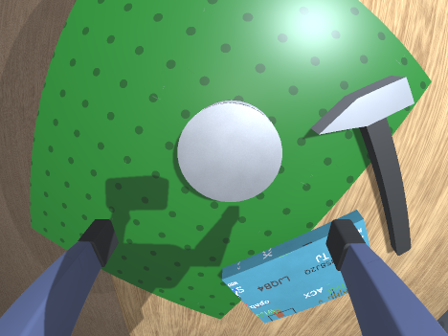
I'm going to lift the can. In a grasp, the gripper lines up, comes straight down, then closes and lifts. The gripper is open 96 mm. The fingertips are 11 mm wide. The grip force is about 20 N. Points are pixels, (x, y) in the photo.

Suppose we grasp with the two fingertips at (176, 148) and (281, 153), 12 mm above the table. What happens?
It's held firmly, and lifts cleanly.
